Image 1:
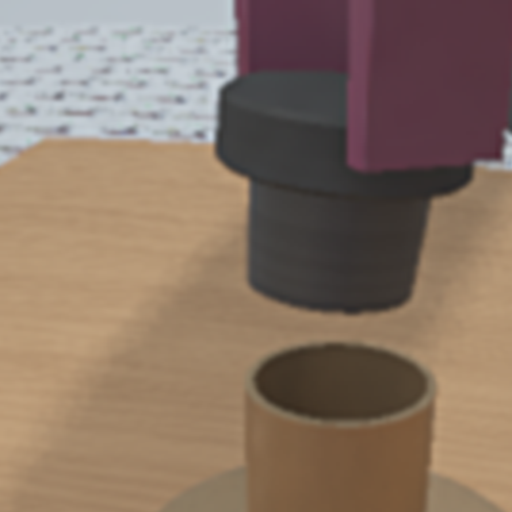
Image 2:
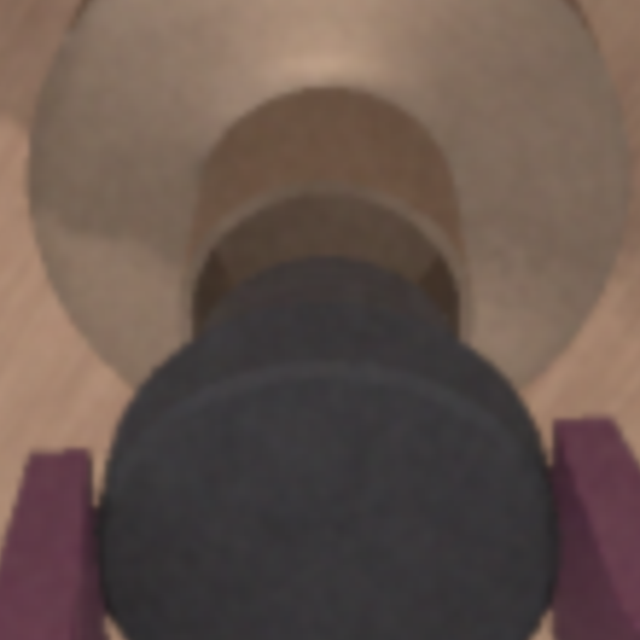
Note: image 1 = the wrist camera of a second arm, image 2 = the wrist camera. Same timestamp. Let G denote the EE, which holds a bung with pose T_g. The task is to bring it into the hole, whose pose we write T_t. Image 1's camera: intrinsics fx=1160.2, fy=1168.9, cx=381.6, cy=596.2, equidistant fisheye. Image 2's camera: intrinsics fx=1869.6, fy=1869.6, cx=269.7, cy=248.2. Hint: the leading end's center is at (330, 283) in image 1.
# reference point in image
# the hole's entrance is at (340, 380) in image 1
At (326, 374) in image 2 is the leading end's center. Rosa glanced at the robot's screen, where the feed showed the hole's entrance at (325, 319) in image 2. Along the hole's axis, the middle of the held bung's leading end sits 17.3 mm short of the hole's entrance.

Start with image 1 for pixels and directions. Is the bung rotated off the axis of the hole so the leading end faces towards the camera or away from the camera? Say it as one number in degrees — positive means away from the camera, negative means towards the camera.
-2.0
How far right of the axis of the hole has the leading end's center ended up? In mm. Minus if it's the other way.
-2.2
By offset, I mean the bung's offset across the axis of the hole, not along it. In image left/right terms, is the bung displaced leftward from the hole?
Yes
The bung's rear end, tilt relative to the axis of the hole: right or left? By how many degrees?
Right, 4.1 degrees
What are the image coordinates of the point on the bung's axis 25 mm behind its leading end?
(347, 128)
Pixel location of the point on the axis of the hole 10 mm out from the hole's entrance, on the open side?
(342, 324)
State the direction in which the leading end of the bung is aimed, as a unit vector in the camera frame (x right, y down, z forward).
[-0.12, 0.81, 0.57]
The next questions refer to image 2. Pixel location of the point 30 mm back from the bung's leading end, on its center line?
(326, 564)
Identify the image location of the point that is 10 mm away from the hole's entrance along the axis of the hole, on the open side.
(324, 362)
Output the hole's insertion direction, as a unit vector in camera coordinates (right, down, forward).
[0.03, -0.40, 0.92]
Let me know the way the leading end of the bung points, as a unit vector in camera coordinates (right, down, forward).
[0.03, -0.47, 0.88]
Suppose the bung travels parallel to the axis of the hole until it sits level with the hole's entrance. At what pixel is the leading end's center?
(327, 299)
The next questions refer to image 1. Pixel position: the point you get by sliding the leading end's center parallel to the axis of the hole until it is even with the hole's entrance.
(327, 381)
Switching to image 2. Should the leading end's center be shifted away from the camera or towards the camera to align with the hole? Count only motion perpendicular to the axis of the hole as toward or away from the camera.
Away
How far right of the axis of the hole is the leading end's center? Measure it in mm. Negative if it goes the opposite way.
0.2
